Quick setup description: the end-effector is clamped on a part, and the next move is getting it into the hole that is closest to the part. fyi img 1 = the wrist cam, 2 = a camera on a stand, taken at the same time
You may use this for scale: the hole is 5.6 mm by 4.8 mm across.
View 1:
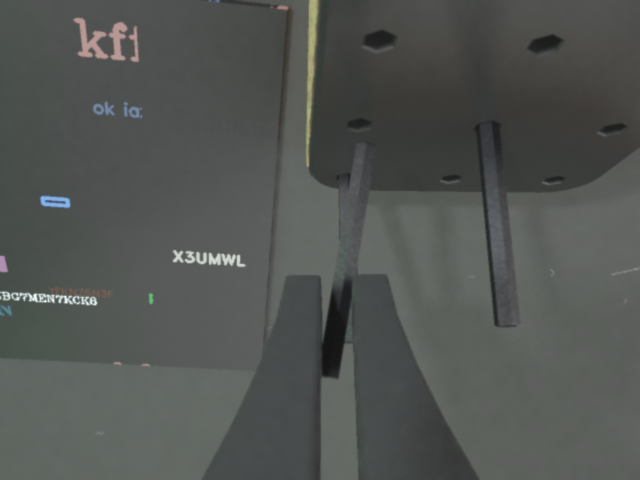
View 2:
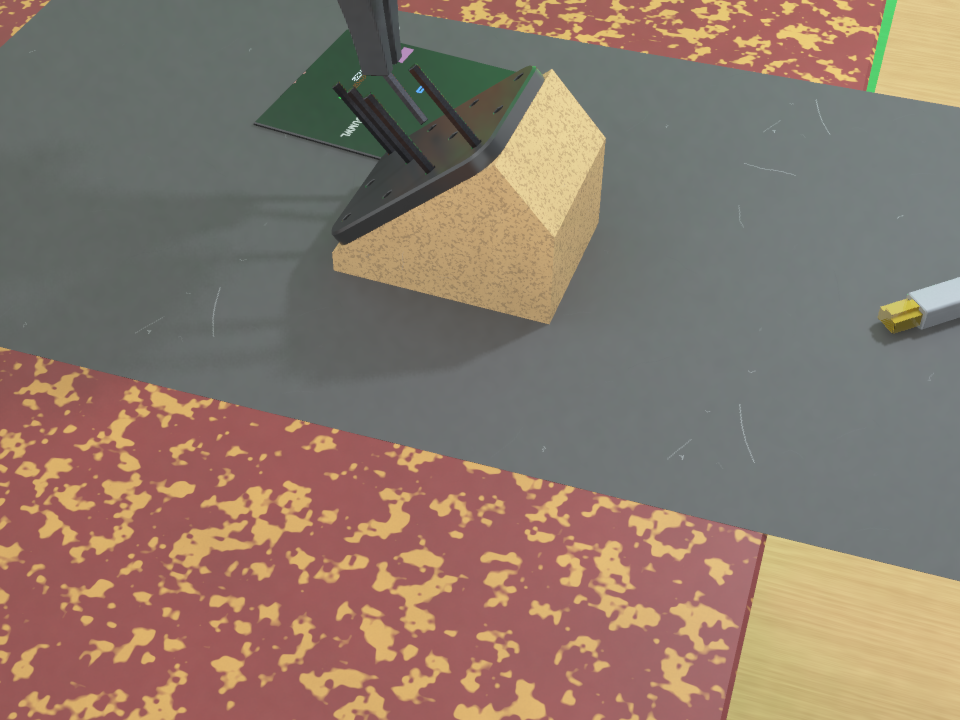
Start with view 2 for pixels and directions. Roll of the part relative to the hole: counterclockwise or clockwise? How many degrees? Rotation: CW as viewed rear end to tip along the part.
counterclockwise, 5°
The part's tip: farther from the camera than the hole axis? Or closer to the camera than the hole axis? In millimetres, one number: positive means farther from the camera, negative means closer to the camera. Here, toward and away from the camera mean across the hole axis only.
-1
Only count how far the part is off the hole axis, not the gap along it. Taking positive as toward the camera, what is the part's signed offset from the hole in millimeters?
+1 mm
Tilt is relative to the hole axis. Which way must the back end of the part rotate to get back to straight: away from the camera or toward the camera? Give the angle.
Toward the camera, 11°
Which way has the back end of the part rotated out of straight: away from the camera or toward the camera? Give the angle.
Away from the camera, 11°
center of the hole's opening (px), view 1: [359, 125]
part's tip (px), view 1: [366, 145]
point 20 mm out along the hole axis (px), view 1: [361, 214]
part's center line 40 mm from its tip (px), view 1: [334, 336]
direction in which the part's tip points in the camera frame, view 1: [0.17, -0.97, 0.19]
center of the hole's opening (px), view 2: [432, 127]
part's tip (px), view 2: [424, 122]
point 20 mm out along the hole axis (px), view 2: [405, 95]
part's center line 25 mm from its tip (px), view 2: [391, 79]
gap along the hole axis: 5 mm
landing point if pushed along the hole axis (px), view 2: [430, 129]
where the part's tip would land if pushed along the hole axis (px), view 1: [365, 125]
